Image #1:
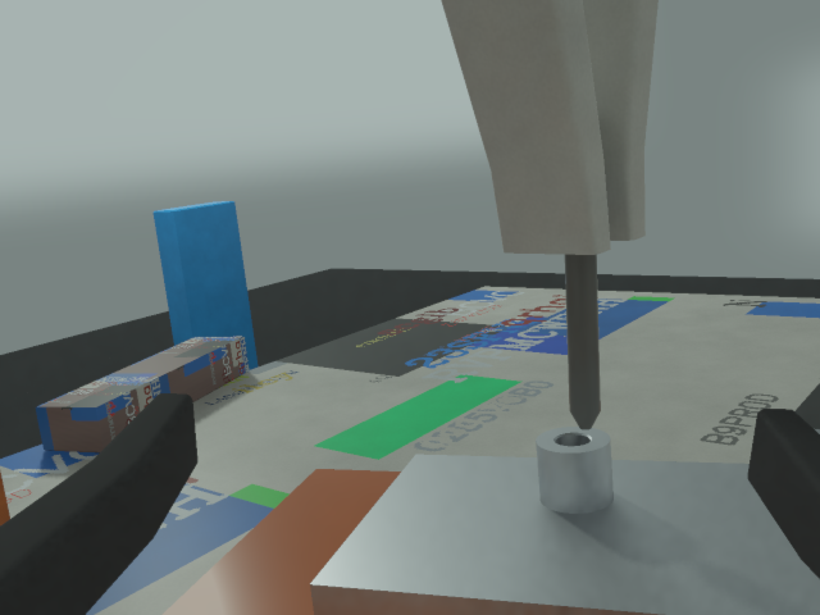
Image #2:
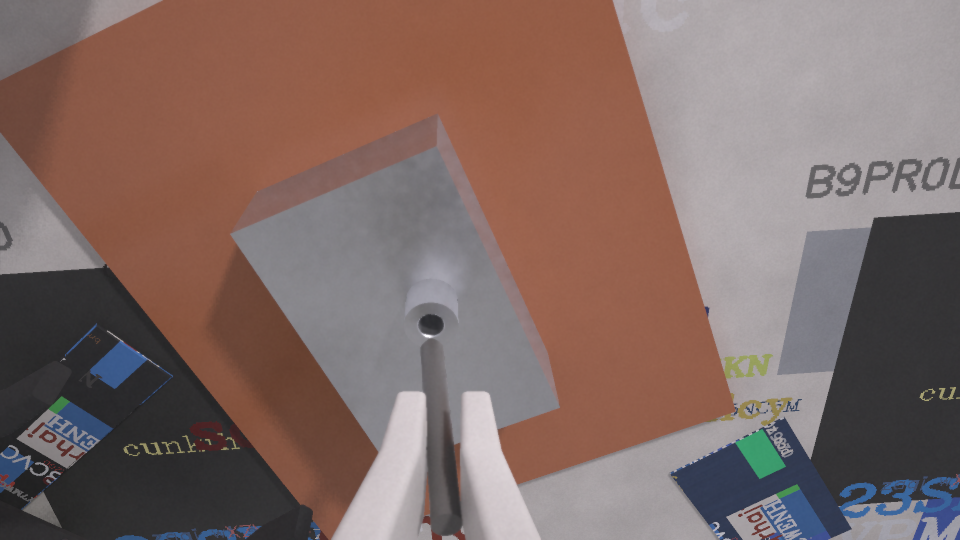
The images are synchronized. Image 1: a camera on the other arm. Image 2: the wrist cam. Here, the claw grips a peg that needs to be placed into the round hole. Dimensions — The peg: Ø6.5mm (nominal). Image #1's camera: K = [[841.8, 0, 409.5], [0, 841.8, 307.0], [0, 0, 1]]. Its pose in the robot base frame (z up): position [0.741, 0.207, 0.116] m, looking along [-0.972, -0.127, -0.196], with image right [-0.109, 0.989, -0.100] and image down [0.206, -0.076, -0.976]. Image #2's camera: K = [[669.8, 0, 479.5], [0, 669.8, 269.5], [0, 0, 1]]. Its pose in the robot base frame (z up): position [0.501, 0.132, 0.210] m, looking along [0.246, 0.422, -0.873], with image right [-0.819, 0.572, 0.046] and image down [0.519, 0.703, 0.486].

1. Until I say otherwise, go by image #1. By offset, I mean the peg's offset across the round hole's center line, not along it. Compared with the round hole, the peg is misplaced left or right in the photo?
Right
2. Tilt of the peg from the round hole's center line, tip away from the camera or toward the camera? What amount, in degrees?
toward, 3 deg
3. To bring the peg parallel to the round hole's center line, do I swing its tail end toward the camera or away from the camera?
toward
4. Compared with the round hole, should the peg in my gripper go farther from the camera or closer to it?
It should go farther from the camera.
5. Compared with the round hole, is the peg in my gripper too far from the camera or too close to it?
It's too close to the camera.
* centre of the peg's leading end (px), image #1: [585, 428]
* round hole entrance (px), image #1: [572, 439]
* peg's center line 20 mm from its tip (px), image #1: [582, 334]
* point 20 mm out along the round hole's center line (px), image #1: [566, 348]
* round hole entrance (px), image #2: [431, 325]
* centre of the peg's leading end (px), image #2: [431, 341]
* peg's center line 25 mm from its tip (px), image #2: [436, 398]
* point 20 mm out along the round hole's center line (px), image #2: [429, 368]
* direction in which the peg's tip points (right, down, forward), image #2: [-0.11, -0.48, 0.87]
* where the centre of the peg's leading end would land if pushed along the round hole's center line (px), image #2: [431, 335]
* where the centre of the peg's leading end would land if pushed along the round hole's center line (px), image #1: [586, 441]
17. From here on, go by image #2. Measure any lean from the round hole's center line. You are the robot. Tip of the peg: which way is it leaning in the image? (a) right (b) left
b
